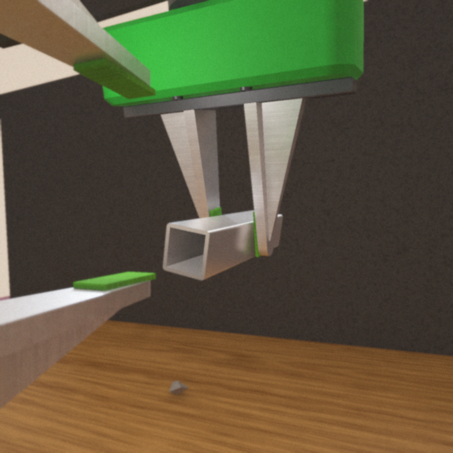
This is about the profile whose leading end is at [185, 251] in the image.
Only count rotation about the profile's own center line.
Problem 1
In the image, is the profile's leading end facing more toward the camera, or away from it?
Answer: Toward
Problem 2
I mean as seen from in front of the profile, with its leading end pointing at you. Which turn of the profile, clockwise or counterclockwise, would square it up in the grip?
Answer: Counterclockwise
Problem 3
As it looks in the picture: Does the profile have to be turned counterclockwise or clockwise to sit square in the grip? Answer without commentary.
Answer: Counterclockwise
